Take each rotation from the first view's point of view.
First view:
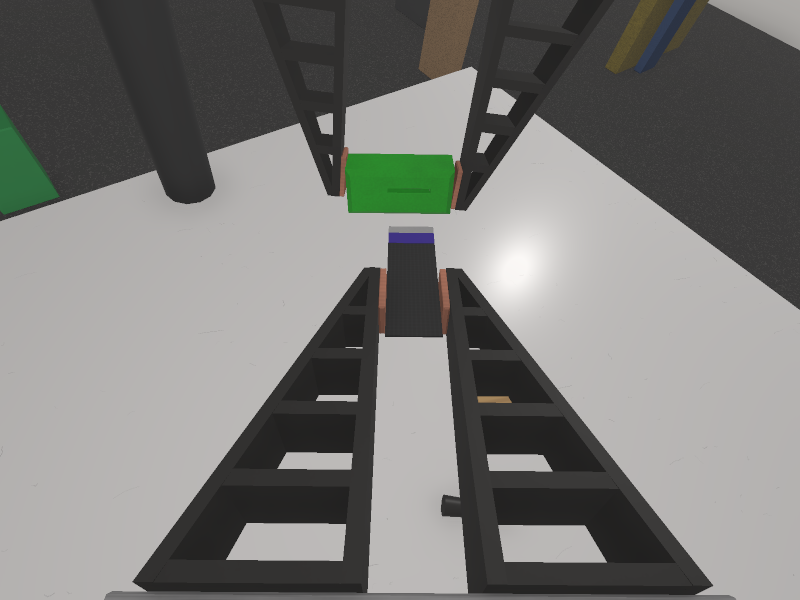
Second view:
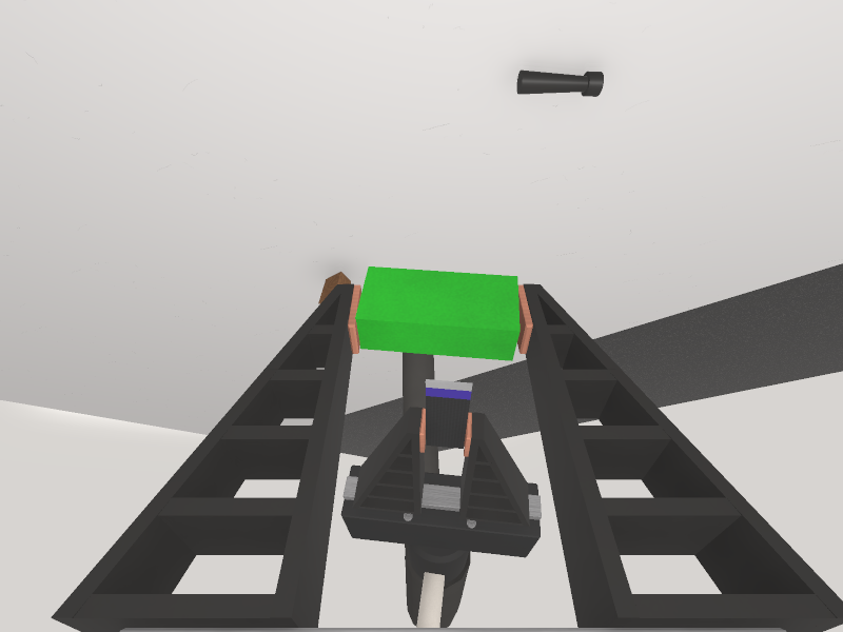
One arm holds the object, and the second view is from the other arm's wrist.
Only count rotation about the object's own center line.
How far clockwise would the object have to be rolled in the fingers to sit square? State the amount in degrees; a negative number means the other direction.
0
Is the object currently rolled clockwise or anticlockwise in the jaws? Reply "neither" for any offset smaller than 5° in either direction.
neither
